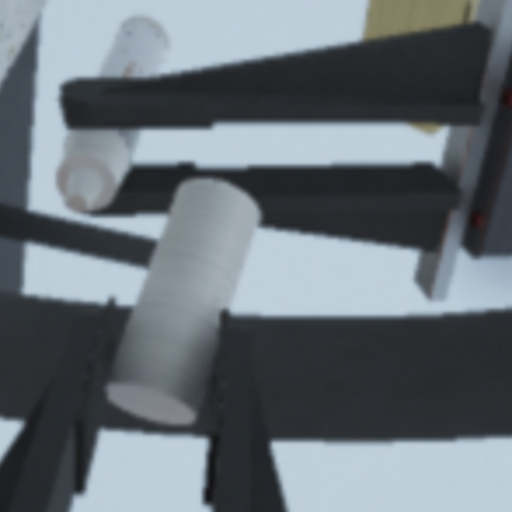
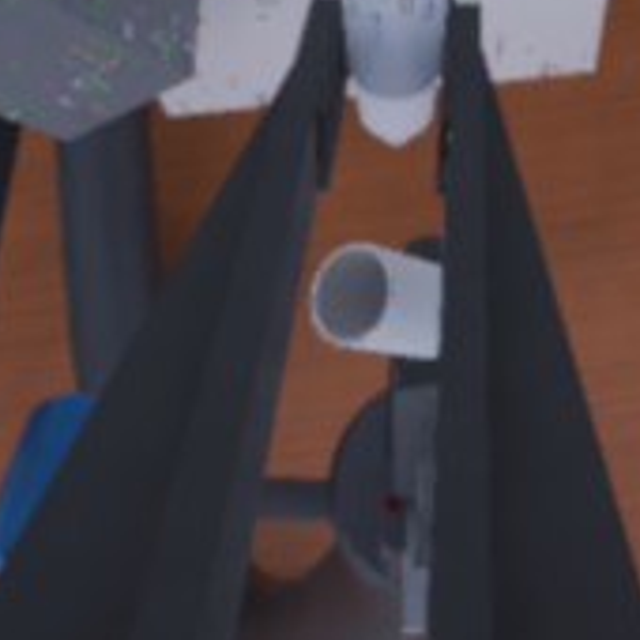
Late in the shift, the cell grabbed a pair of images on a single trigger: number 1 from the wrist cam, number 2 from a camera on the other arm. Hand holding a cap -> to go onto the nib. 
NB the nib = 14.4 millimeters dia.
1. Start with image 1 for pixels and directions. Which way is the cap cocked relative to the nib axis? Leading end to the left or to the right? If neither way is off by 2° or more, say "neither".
right
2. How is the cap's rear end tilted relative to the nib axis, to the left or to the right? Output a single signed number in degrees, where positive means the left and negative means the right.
5.8
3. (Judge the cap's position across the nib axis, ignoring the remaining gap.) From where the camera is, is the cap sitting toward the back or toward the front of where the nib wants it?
front
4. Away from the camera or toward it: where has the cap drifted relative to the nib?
Toward it
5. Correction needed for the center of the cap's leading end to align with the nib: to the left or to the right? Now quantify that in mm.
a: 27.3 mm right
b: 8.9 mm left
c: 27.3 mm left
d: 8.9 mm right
c
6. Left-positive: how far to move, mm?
27.3 mm
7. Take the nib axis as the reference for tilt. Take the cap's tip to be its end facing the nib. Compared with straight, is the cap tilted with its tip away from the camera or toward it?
It's tilted with its tip toward the camera.
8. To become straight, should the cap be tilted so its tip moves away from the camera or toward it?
It should be tilted so its tip moves away from the camera.
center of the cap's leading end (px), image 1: [219, 204]
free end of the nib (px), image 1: [77, 203]
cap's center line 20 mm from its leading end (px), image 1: [189, 290]
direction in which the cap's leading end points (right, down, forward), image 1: [0.24, -0.87, 0.43]
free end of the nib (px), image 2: [396, 135]
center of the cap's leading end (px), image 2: [351, 293]
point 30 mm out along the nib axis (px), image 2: [397, 205]
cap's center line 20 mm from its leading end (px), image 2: [410, 306]
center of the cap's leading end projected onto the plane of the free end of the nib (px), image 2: [350, 283]
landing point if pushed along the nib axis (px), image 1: [220, 194]
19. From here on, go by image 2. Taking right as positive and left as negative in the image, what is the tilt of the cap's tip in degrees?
-31.5°
